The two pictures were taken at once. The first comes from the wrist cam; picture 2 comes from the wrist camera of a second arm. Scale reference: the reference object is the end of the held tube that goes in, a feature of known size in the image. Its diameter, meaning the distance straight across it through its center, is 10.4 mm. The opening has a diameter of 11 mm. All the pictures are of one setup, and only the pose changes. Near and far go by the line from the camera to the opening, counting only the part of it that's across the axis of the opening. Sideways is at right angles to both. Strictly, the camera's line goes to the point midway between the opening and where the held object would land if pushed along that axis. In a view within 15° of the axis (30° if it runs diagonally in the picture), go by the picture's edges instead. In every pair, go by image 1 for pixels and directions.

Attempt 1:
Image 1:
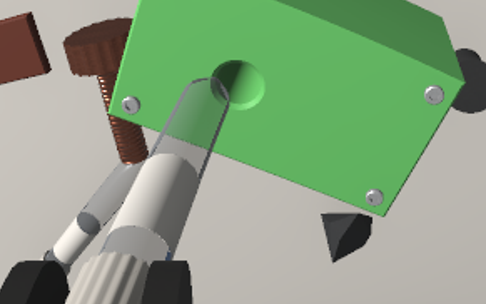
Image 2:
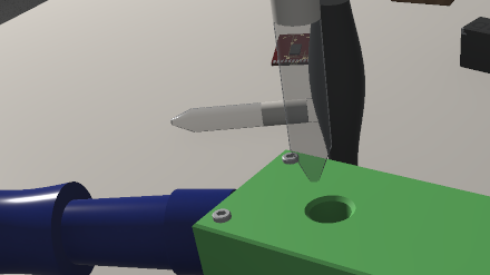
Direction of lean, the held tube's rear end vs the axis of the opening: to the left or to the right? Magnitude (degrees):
0°

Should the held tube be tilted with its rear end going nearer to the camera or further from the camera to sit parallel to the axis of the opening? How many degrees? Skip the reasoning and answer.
0°

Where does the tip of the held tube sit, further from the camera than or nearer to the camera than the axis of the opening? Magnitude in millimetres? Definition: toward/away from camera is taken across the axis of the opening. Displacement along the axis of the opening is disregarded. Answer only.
nearer, 1.6 mm

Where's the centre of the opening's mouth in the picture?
(237, 85)

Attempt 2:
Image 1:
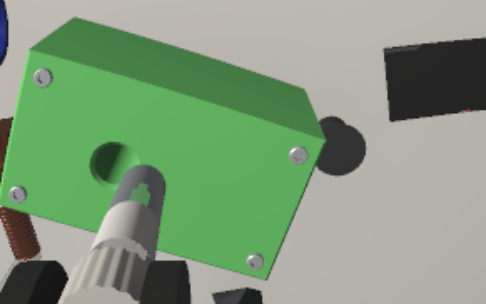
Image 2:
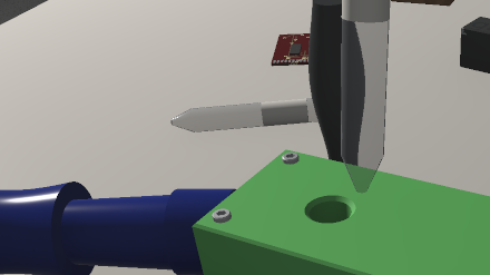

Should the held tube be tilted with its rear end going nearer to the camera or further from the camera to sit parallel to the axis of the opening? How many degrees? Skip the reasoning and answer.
further, 10°

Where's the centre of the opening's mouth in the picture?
(115, 166)

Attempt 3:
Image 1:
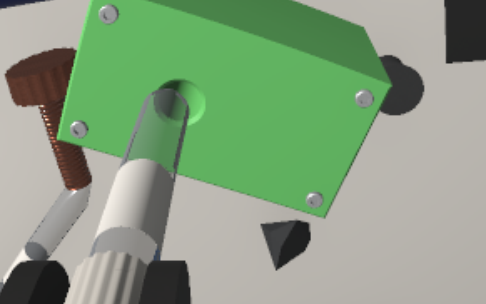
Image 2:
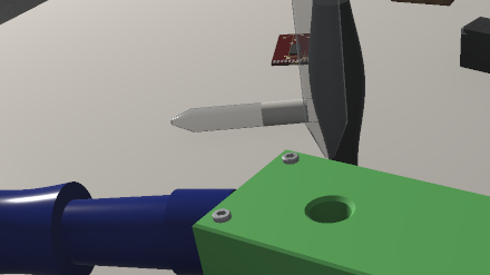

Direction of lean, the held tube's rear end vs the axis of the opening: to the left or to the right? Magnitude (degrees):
0°

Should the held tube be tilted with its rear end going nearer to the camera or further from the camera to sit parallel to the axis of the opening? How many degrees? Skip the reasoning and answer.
0°

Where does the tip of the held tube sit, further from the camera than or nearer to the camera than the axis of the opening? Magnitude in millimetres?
nearer, 6.8 mm

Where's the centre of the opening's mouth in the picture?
(179, 103)

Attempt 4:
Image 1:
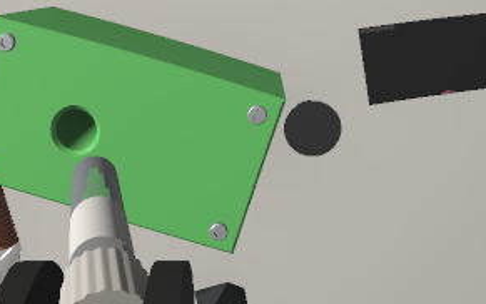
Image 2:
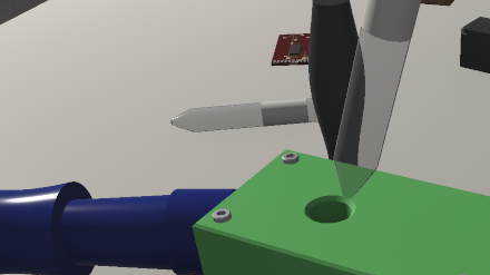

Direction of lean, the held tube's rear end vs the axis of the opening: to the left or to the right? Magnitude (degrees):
right, 15°

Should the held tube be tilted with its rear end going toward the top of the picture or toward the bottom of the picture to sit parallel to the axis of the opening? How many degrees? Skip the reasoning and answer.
0°

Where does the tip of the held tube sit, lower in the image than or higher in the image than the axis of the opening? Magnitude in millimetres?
lower, 7.4 mm

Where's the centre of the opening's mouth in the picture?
(75, 130)

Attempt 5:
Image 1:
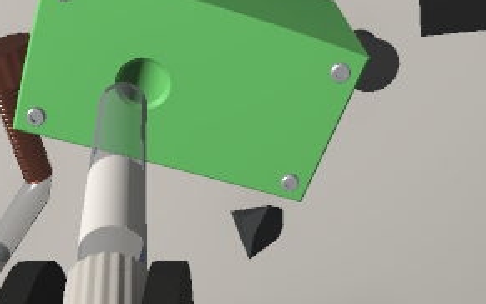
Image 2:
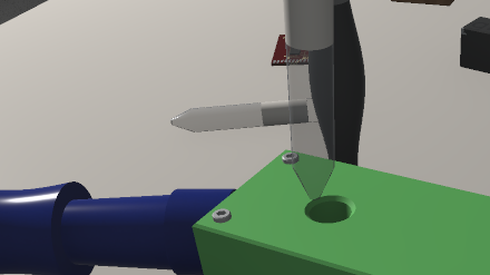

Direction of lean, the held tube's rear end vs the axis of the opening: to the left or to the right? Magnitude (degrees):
right, 4°

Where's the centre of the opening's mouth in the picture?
(142, 84)

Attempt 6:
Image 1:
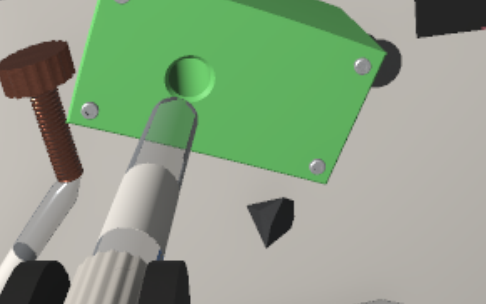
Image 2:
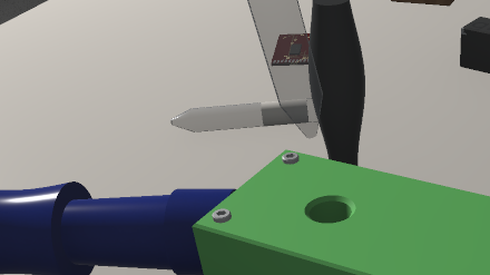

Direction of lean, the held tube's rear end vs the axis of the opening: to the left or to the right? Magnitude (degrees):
left, 10°

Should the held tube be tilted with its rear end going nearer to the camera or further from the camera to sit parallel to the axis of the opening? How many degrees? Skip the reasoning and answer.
further, 1°

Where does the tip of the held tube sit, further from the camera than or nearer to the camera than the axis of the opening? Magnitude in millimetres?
nearer, 1.7 mm

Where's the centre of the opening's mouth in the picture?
(189, 79)
